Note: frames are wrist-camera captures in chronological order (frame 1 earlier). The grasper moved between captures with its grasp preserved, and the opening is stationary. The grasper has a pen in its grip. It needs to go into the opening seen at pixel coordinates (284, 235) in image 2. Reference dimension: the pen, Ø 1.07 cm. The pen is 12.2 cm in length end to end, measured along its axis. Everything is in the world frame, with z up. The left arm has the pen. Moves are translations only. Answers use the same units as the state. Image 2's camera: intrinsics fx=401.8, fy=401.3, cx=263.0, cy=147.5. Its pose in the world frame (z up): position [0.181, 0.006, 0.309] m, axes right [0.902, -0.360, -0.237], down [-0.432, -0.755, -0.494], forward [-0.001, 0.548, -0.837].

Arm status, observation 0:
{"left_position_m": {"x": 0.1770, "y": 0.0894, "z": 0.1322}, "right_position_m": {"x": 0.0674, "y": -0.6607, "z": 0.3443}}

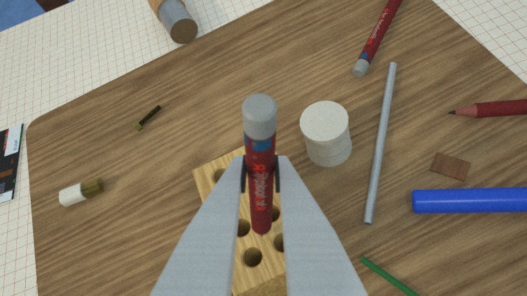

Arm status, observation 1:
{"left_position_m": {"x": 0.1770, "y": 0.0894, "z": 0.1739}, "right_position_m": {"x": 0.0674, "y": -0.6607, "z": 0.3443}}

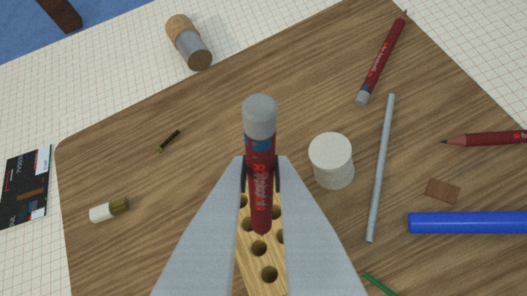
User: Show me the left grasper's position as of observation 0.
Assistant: {"x": 0.1770, "y": 0.0894, "z": 0.1322}

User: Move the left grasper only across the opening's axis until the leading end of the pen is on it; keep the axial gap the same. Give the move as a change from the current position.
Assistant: {"x": 0.0094, "y": 0.0108, "z": 0.0000}
